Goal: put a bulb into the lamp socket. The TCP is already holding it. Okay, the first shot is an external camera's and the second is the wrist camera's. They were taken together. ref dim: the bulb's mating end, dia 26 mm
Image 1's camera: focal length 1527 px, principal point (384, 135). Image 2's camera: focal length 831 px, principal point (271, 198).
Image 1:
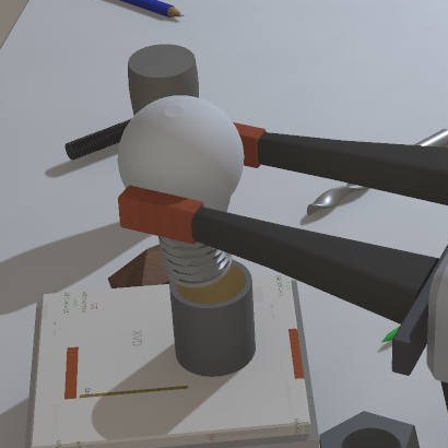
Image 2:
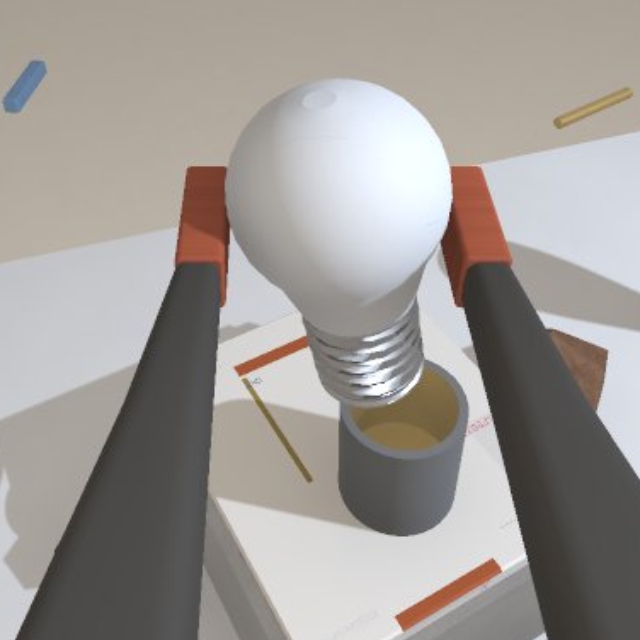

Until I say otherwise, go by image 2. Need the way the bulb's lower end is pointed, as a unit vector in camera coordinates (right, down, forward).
[0.19, 0.75, 0.63]
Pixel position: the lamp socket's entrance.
(403, 403)
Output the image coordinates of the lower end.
(370, 365)
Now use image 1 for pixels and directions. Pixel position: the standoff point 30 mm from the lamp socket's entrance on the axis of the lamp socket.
(206, 218)
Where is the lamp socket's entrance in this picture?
(210, 281)
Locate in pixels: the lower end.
(198, 264)
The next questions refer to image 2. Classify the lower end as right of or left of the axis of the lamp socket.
Left
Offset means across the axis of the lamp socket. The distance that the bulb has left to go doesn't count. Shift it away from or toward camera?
Away
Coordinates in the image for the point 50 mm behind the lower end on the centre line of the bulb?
(340, 206)
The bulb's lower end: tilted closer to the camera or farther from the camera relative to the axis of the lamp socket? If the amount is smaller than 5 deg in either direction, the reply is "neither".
neither
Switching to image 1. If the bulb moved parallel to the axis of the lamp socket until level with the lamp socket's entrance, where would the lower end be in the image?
(200, 295)
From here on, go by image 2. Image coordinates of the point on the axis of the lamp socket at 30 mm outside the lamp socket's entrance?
(411, 320)
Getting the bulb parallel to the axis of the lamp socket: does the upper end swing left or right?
Right
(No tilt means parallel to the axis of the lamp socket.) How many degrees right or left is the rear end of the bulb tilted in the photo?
9° left.
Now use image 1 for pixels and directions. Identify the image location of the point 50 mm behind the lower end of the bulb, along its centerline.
(182, 166)
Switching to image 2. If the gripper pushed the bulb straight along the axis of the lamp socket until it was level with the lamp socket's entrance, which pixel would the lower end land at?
(368, 404)
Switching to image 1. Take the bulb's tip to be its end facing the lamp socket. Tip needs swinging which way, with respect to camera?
Toward the camera.
